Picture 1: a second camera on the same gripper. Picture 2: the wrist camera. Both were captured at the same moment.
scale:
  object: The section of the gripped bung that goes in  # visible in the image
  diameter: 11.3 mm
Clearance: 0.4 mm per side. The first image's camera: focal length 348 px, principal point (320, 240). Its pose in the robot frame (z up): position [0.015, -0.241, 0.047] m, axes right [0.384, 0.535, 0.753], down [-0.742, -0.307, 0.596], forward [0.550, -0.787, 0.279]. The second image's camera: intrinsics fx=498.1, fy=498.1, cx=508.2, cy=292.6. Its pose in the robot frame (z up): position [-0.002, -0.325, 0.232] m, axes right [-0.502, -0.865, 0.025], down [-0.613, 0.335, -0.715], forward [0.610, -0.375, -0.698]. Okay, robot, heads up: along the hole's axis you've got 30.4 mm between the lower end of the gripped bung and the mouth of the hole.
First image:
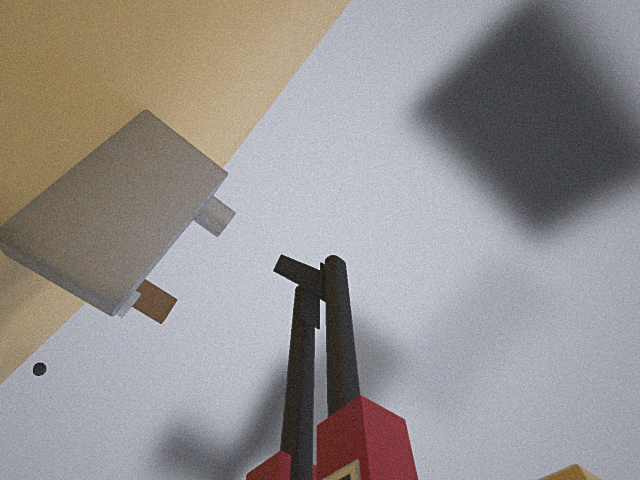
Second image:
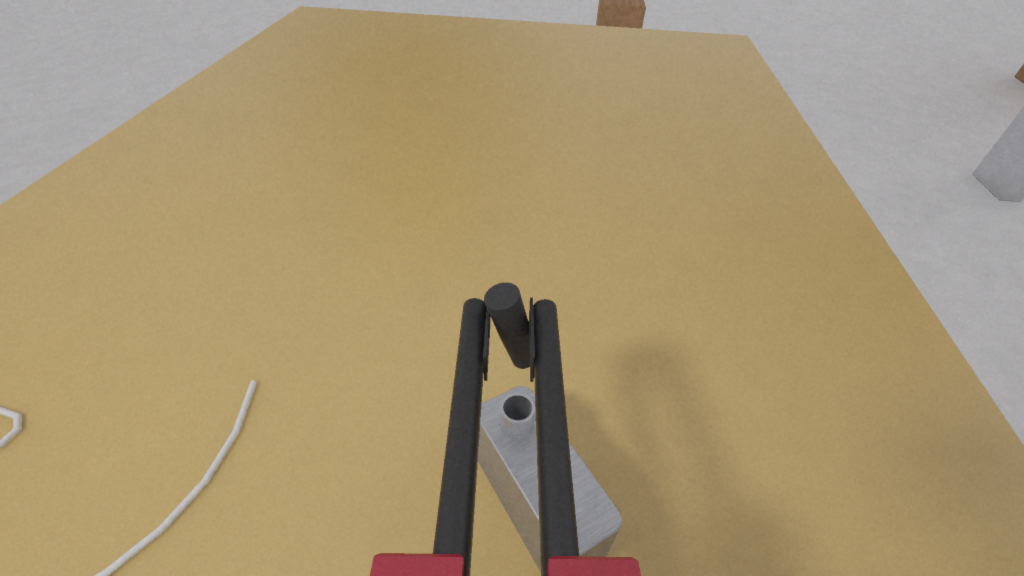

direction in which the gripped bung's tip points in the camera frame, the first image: [-0.89, -0.44, -0.13]
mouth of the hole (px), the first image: (226, 225)
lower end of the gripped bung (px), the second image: (524, 358)
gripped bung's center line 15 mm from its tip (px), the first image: (304, 275)
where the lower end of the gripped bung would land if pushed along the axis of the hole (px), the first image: (226, 225)

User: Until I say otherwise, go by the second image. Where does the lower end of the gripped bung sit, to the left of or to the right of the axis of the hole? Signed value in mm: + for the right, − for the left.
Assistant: 1.2
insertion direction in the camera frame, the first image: [-0.75, -0.60, -0.28]
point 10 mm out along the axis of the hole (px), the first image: (244, 237)
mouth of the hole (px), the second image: (517, 407)
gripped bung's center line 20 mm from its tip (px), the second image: (512, 325)

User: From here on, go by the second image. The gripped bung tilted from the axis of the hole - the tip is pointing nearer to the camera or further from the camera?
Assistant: further

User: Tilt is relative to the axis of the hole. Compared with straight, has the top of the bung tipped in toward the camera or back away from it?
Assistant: It has tipped 4 degrees in toward the camera.
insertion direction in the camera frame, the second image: [-0.03, 0.72, 0.70]
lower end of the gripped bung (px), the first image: (277, 262)

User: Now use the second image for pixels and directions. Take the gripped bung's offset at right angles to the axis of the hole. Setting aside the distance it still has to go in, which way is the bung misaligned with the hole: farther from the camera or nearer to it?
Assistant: Farther

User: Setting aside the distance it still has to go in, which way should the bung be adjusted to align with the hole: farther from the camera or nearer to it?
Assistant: Nearer

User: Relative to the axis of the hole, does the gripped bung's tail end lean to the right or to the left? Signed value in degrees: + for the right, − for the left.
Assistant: -14

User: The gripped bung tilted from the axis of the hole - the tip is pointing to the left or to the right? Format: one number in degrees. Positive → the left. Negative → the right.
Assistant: -14
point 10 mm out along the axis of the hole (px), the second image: (518, 393)
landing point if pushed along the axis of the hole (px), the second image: (520, 403)
